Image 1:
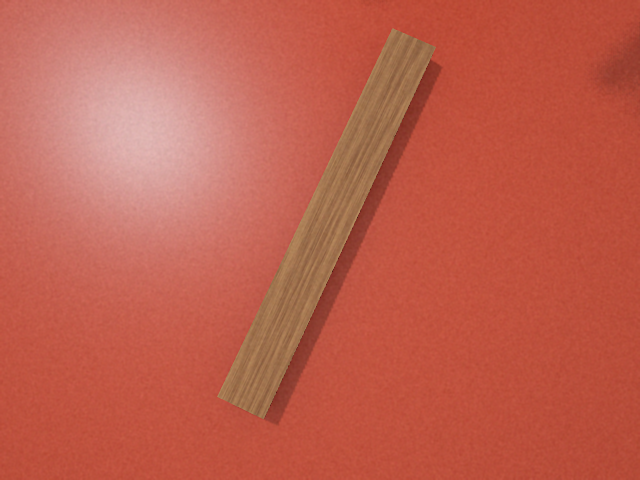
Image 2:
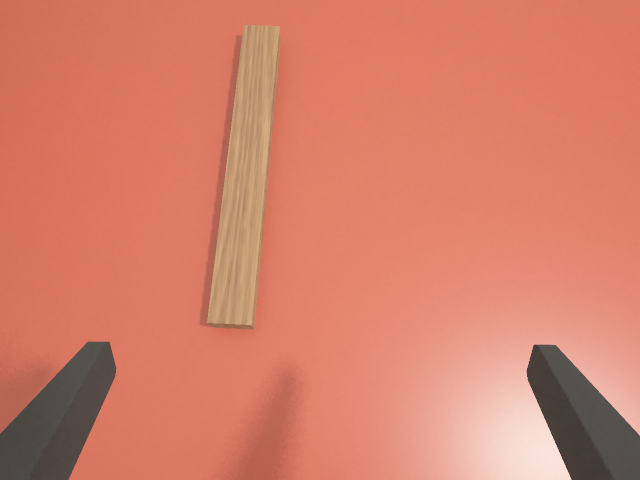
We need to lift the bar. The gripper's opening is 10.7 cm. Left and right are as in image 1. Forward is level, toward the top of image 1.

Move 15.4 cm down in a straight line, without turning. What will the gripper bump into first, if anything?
The table
